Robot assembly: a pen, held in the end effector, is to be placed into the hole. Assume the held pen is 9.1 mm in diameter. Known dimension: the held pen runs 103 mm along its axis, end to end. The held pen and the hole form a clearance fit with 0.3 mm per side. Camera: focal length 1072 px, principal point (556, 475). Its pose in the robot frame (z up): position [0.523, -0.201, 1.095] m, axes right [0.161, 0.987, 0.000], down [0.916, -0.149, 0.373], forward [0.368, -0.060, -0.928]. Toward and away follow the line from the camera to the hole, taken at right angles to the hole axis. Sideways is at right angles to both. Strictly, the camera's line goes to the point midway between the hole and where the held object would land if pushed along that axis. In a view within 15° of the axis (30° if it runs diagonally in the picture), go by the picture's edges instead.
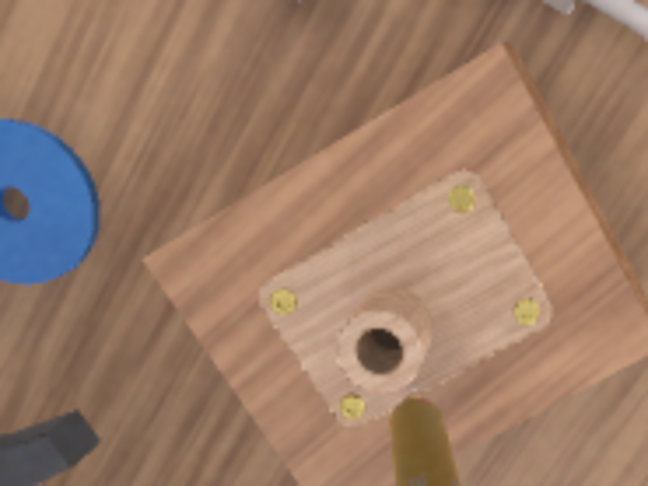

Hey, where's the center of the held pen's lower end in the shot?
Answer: (410, 391)
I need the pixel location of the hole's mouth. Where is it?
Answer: (378, 352)
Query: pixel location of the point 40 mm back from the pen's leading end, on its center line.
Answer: (424, 468)
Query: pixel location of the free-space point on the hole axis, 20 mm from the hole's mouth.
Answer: (362, 380)
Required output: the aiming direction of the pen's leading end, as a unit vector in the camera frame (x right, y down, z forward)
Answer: [-0.18, -0.36, 0.92]
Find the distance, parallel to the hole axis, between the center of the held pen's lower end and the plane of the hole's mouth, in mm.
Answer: 26.1 mm
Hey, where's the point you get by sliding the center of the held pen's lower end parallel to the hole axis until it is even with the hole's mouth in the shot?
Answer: (426, 353)
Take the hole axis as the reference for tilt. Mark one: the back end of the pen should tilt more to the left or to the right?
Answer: left
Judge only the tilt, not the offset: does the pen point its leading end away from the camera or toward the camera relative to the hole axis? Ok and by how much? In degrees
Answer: Away, 5 deg
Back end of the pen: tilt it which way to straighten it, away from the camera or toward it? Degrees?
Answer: Away from the camera, 5°
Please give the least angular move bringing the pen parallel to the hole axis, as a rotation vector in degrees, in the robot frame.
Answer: [10, -1, 0]
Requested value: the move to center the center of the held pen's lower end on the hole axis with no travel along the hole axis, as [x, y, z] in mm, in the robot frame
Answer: [-1.7, -9.7, 0.0]
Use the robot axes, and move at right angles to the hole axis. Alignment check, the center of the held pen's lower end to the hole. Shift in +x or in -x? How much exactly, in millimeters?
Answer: -x, 1.7 mm
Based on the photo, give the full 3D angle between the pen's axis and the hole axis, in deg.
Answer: 10 deg
